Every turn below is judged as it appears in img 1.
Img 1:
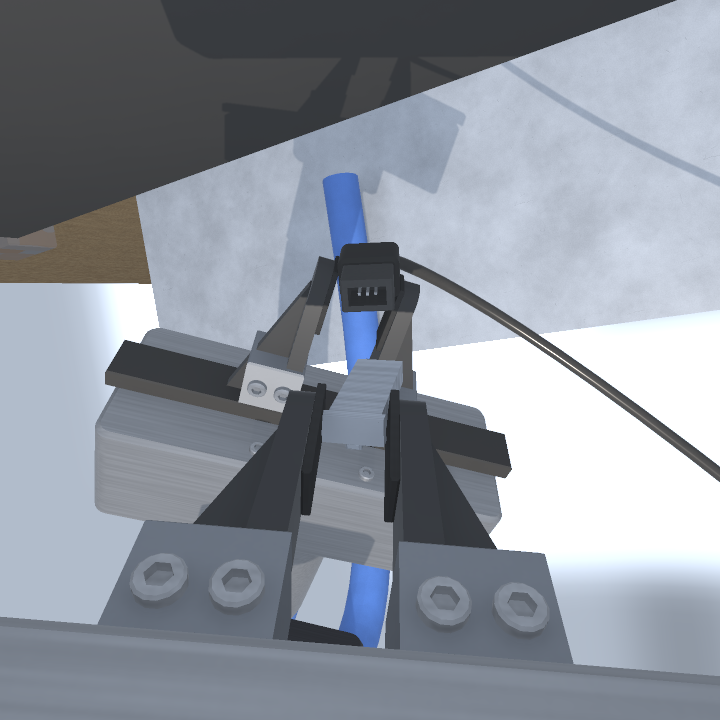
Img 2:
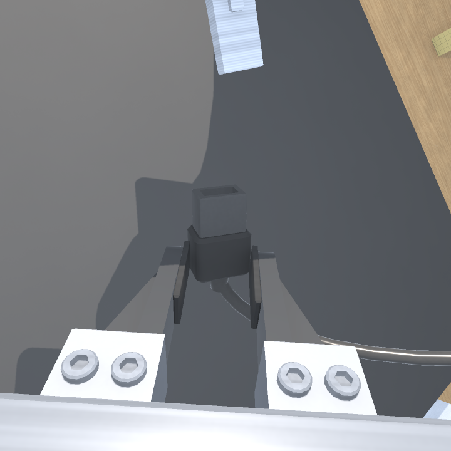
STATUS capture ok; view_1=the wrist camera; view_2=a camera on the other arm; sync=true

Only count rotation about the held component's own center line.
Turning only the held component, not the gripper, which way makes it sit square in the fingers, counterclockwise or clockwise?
clockwise
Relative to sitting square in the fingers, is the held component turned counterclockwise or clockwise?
counterclockwise
